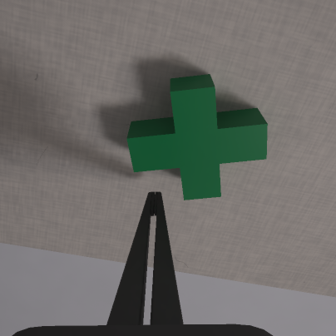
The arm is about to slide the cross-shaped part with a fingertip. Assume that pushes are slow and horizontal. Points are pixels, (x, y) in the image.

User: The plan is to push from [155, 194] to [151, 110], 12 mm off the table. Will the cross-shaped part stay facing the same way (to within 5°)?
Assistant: No.
